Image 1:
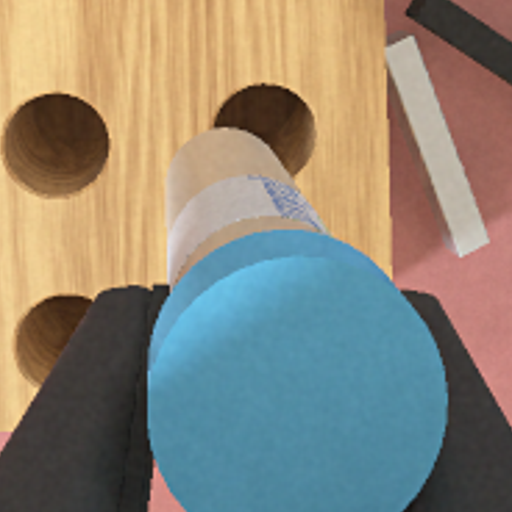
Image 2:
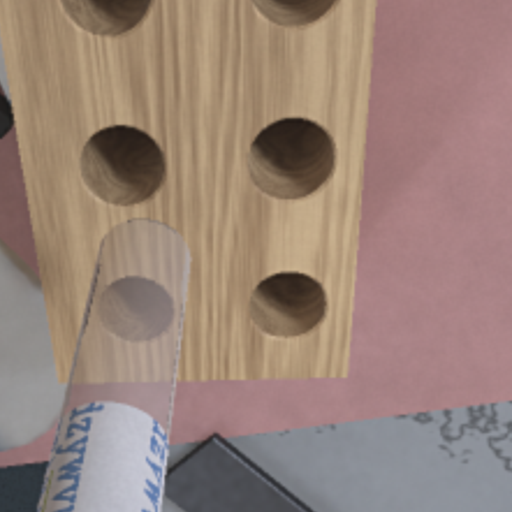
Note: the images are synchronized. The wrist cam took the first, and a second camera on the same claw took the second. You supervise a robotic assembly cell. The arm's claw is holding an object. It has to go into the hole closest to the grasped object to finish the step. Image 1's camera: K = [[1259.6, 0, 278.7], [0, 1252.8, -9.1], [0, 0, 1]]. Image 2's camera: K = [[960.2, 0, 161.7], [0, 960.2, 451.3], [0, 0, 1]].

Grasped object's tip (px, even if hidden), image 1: (224, 185)
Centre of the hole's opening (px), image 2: (121, 167)
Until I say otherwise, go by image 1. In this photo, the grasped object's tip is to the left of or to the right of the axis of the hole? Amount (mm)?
8.2 mm left
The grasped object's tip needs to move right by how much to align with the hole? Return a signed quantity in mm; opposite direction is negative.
+8.2
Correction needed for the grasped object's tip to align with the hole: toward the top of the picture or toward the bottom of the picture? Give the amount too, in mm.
1.0 mm down
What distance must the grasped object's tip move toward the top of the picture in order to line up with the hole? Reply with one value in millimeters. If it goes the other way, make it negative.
-1.0
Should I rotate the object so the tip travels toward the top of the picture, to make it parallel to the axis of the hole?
Yes
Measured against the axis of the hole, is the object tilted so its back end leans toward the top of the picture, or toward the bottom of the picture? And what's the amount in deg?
6.2 deg up
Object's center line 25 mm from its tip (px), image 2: (131, 331)
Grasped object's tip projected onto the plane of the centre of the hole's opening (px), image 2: (155, 171)
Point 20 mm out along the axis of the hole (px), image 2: (114, 205)
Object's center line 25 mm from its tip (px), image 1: (233, 212)
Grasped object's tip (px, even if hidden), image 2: (145, 255)
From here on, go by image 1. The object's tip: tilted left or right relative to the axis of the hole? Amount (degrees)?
2.7 deg left
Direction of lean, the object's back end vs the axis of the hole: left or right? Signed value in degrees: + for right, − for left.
+2.7
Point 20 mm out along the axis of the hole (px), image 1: (269, 159)
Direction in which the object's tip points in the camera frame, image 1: [-0.10, 0.00, 1.00]
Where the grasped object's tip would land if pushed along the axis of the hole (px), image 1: (223, 131)
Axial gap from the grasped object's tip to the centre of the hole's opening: 41.3 mm
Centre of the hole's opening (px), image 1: (265, 135)
